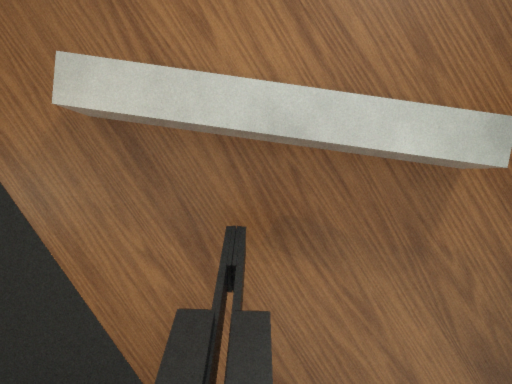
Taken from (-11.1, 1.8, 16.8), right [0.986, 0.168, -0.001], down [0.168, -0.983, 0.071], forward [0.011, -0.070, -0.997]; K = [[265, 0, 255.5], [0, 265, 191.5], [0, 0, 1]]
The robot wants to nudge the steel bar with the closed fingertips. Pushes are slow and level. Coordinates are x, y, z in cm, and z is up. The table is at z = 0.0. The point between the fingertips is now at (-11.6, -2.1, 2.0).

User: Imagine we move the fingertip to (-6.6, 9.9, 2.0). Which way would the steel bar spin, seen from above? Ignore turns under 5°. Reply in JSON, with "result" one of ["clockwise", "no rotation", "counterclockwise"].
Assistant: {"result": "counterclockwise"}

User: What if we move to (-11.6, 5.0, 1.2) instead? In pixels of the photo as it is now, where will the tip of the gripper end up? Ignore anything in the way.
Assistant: (257, 116)

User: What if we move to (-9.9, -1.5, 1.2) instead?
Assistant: (267, 230)

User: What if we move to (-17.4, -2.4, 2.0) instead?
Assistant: (135, 227)
